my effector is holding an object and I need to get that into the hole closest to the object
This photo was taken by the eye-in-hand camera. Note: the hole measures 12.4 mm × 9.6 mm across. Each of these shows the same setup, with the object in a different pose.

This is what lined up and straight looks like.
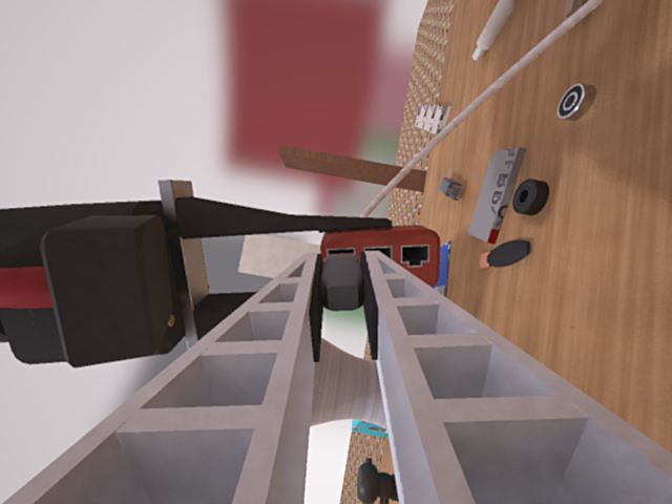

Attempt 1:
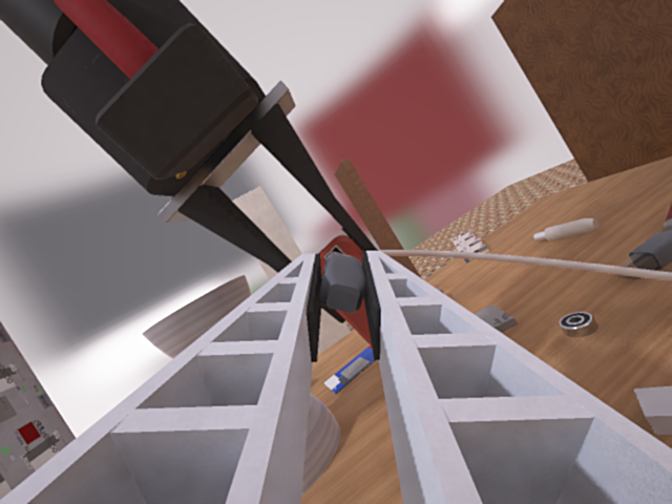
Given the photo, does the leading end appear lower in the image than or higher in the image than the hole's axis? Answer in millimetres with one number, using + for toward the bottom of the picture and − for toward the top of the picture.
-1.3

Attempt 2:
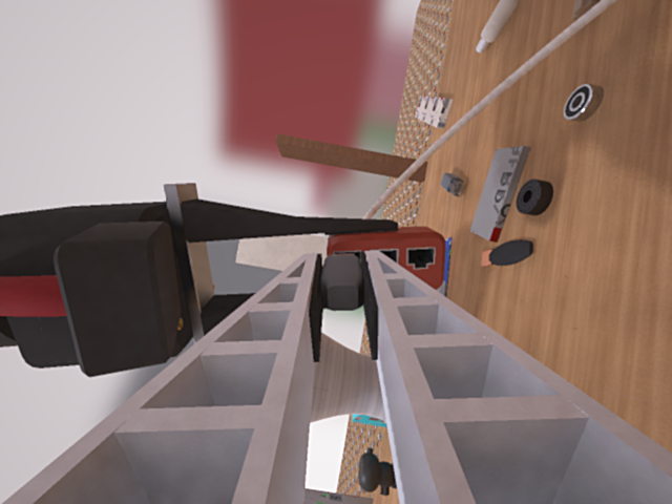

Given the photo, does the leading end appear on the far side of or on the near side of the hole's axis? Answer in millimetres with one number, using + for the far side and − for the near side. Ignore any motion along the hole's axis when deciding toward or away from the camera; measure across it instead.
-2.0

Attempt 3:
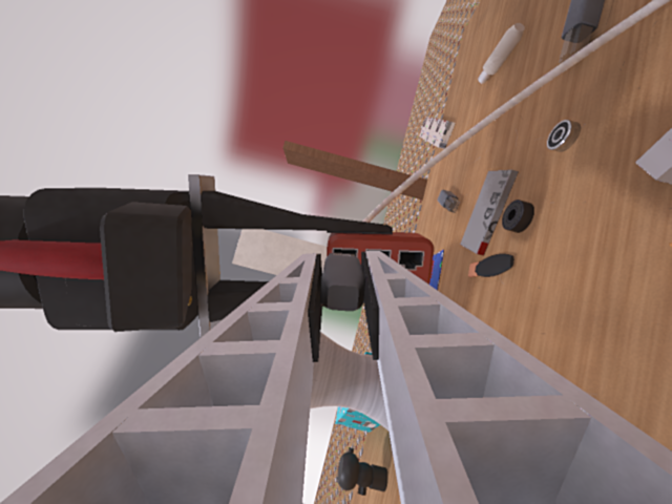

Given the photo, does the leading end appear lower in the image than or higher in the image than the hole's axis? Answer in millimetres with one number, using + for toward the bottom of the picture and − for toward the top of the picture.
-3.3

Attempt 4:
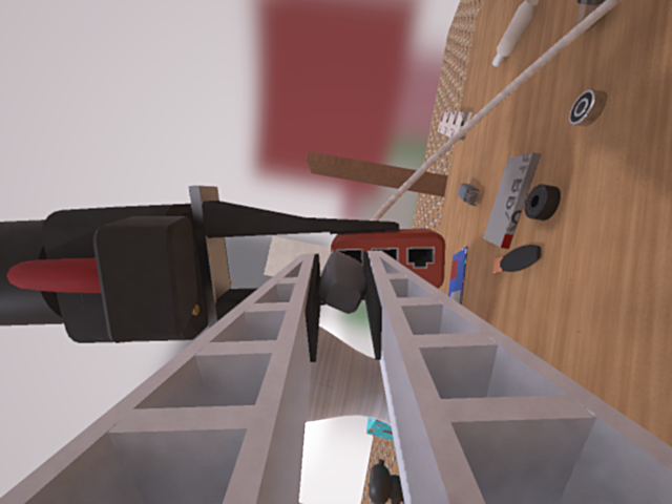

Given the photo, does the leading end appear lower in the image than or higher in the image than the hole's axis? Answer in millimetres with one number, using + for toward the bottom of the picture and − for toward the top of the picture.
-2.1

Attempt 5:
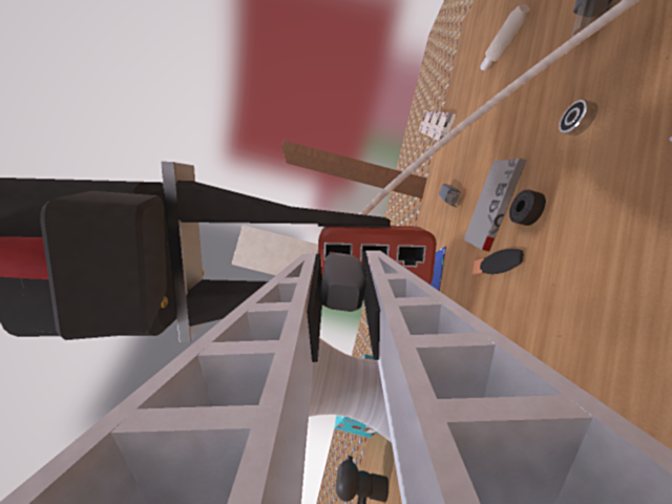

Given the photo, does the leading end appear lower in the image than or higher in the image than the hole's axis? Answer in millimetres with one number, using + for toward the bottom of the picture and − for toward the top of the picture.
2.2

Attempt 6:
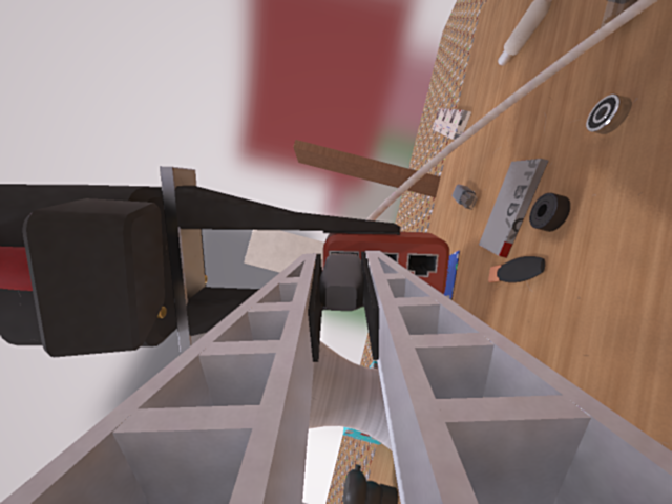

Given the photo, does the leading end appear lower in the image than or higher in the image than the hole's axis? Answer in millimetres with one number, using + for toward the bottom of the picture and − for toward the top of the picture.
0.0

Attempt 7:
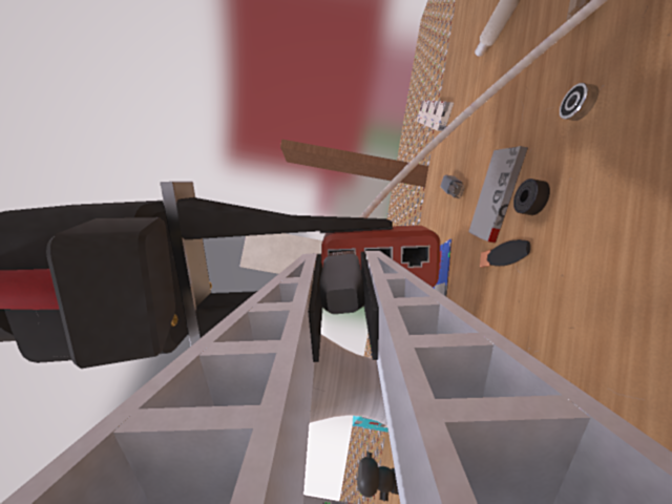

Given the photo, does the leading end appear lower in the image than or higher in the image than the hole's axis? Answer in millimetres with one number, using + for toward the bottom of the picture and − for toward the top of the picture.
-1.7
